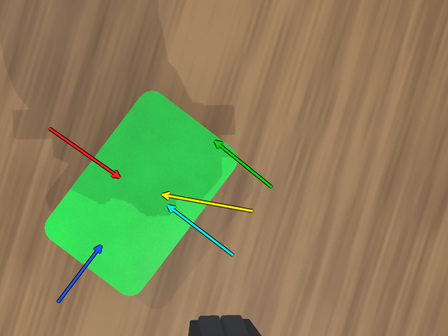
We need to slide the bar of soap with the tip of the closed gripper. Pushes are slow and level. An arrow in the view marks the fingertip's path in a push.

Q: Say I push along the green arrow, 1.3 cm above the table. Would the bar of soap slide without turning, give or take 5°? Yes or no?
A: No

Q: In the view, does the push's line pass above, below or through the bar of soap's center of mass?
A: Above it

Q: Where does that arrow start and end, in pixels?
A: From (271, 186) to (215, 141)
